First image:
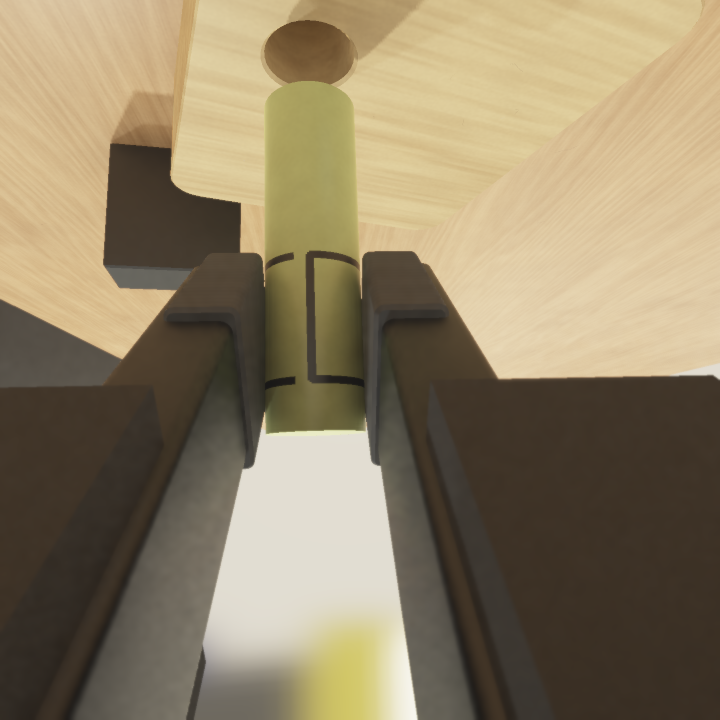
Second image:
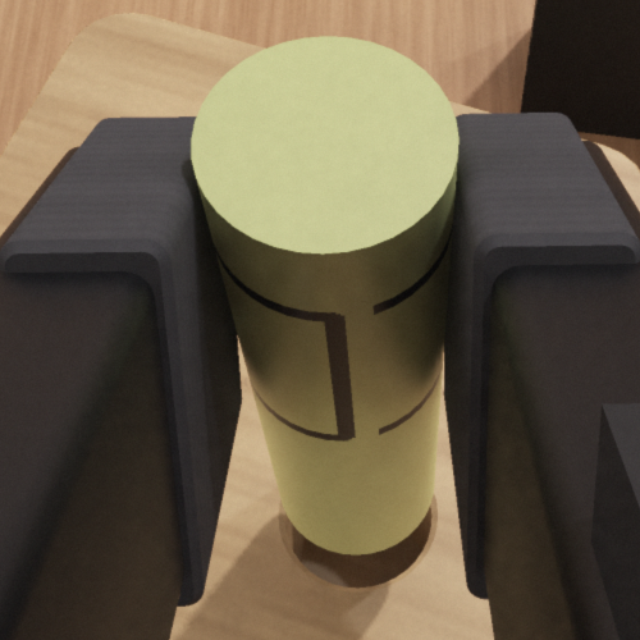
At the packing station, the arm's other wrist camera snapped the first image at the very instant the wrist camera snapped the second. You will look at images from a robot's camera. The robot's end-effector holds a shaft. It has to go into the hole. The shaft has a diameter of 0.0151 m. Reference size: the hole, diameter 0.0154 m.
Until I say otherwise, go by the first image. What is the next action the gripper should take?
It's lined up and straight, so push it straight in.
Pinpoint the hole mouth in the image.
[309, 59]
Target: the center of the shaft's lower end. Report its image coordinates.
[309, 112]
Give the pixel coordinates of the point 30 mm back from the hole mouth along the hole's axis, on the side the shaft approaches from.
[311, 224]
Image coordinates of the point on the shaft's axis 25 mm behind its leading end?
[312, 253]
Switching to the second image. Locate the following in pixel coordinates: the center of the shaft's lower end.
[357, 479]
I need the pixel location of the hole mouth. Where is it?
[358, 514]
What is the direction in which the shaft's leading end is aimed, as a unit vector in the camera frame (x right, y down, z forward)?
[-0.01, 0.44, 0.90]
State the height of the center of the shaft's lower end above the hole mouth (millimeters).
10 mm
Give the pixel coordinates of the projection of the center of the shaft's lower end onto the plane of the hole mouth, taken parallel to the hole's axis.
[359, 514]
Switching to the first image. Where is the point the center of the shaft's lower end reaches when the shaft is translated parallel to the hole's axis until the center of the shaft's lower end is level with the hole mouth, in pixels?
[308, 59]
